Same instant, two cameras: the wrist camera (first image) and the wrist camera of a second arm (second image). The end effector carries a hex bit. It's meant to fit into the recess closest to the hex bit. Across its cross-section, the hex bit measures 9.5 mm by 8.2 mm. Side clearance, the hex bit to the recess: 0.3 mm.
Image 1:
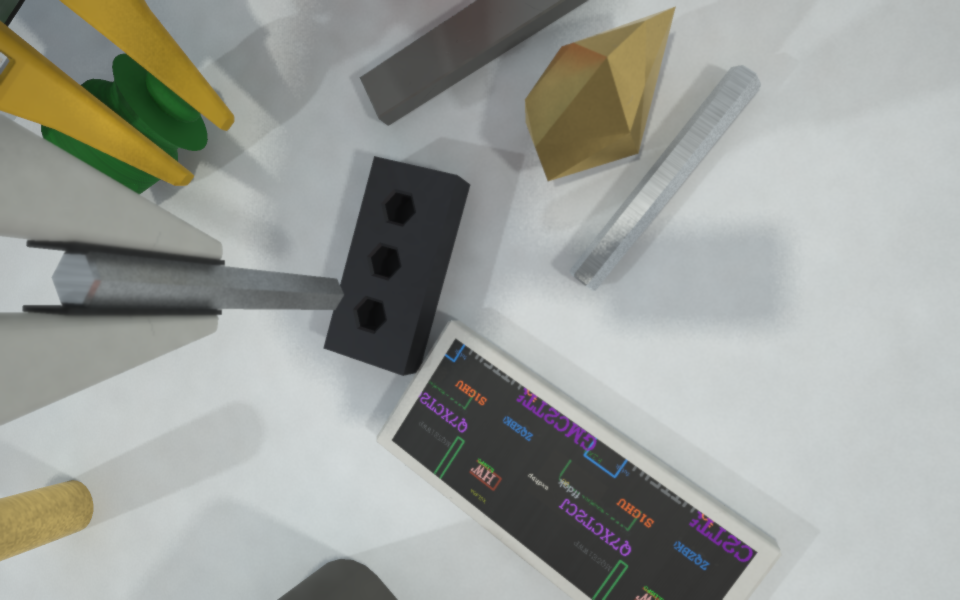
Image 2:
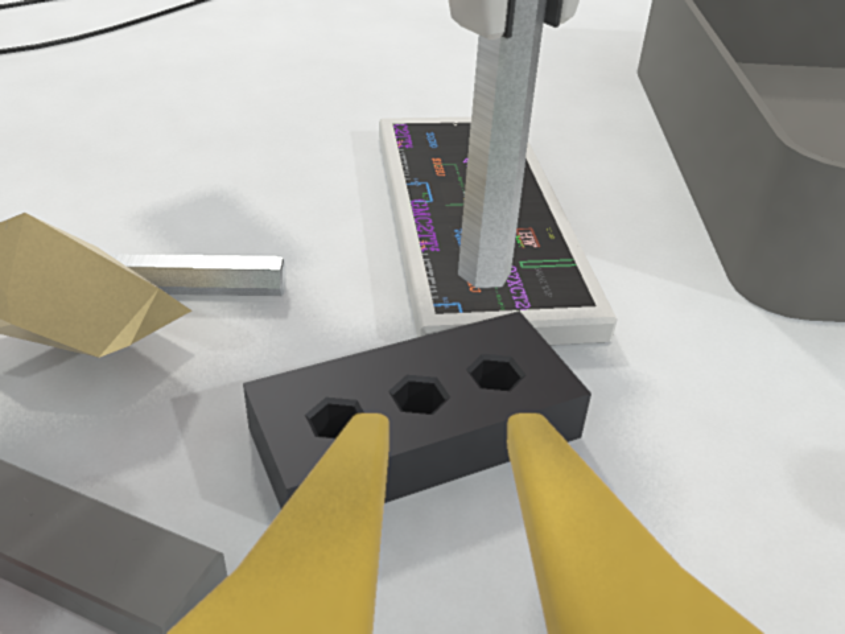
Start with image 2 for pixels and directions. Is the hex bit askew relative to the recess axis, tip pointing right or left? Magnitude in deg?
Left, 0.1 degrees
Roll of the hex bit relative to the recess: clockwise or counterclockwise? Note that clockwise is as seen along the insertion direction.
Counterclockwise
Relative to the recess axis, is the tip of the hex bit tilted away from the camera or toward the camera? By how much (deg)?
Toward, 1.0 degrees
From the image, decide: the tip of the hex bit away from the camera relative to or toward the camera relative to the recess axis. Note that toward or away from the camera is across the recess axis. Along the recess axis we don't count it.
Toward
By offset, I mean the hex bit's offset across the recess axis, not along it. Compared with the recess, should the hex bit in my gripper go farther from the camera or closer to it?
It should go farther from the camera.
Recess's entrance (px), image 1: [369, 314]
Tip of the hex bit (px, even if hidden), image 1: [329, 293]
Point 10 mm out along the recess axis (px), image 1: [353, 314]
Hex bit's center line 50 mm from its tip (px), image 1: [182, 285]
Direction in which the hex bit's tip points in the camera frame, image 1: [0.28, 0.02, 0.96]
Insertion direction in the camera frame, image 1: [0.29, 0.03, 0.96]
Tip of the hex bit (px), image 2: [484, 276]
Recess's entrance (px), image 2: [496, 372]
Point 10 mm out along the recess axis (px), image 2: [501, 333]
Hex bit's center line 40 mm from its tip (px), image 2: [508, 53]
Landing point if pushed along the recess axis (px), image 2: [473, 380]
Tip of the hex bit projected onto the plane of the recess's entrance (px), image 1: [373, 297]
